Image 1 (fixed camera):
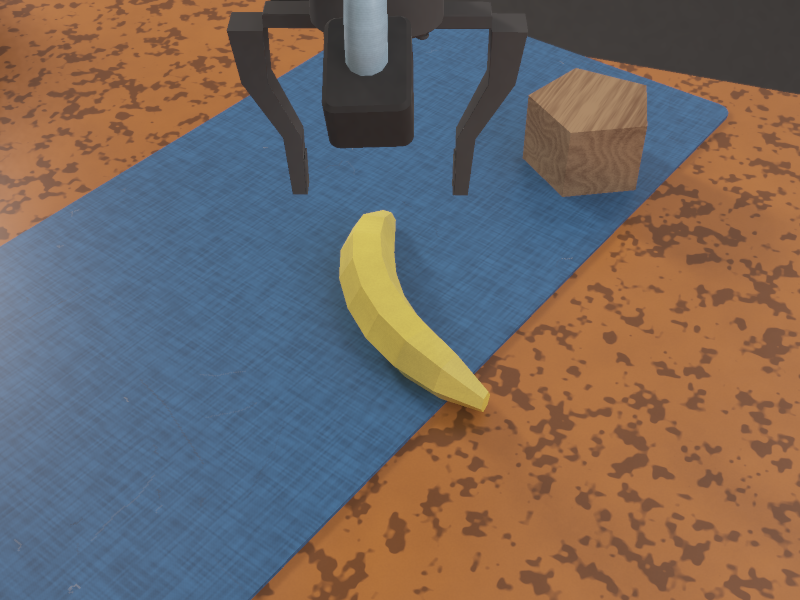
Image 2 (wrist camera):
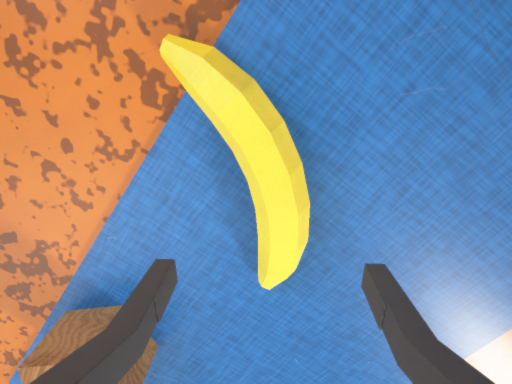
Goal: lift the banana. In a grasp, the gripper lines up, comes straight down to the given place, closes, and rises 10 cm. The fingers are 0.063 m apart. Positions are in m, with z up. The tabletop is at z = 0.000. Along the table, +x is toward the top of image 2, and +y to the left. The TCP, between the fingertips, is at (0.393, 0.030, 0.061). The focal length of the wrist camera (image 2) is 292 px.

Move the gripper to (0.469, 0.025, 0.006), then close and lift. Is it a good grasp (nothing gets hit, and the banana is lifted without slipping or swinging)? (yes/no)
no

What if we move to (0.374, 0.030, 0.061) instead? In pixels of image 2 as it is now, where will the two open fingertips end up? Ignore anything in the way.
(181, 311) and (355, 316)
